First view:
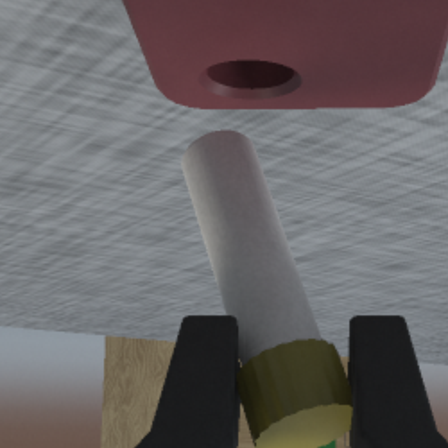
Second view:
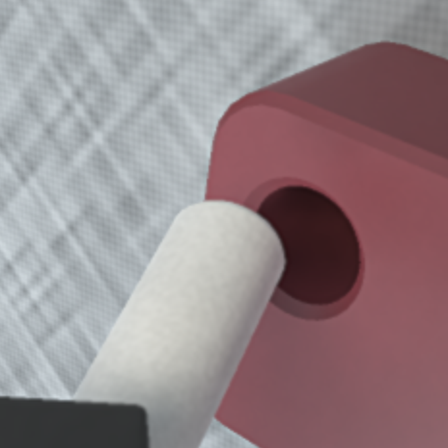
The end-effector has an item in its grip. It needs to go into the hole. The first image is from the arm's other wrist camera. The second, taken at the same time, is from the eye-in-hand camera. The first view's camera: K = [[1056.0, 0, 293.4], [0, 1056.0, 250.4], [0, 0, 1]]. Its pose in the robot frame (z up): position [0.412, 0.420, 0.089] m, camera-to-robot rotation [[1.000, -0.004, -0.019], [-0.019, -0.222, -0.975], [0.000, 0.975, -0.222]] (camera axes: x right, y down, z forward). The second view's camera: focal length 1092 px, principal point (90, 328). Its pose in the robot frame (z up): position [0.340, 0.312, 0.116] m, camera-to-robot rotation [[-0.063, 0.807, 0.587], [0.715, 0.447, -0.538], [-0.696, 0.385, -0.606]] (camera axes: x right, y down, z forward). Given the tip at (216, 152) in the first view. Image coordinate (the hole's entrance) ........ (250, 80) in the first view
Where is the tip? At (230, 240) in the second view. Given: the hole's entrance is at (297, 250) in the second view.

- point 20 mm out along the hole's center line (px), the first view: (249, 200)
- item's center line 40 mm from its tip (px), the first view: (287, 369)
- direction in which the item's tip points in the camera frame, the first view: [-0.29, -0.81, 0.51]
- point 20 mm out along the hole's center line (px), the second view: (180, 319)
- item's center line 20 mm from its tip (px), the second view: (153, 390)
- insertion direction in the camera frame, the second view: [0.70, -0.39, 0.61]
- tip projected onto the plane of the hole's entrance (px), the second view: (298, 204)
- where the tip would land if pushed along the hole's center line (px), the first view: (217, 83)
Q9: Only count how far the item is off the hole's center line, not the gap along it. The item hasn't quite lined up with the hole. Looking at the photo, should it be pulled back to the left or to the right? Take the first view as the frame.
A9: It should be pulled back to the right.
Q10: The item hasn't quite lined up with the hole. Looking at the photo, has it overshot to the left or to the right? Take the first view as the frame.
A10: It has overshot to the left.
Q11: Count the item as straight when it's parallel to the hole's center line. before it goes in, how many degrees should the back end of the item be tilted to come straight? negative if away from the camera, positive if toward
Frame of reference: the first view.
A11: -20.4°
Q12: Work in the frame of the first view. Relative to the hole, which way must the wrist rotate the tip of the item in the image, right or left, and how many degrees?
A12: Right, 15.5 degrees
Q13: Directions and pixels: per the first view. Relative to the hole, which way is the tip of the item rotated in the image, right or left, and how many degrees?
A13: Left, 15.5 degrees
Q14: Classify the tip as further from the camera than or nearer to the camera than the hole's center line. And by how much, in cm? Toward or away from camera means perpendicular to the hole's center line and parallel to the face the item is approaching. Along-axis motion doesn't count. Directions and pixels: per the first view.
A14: further, 0.15 cm
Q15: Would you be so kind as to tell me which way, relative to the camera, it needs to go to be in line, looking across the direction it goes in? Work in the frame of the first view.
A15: Toward the camera
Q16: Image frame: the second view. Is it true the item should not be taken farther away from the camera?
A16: No
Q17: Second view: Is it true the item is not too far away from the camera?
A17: Yes
